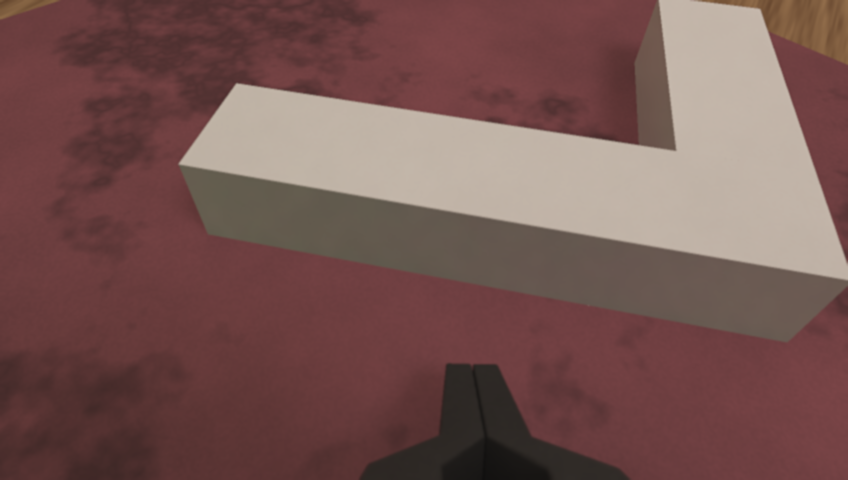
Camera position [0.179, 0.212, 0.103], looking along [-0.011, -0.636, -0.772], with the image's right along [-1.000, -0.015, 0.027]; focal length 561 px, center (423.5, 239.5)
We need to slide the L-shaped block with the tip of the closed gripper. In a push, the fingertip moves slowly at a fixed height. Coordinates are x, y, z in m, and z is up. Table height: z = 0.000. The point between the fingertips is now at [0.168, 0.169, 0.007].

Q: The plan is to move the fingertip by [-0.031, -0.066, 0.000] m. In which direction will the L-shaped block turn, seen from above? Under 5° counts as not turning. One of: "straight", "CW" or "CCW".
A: straight
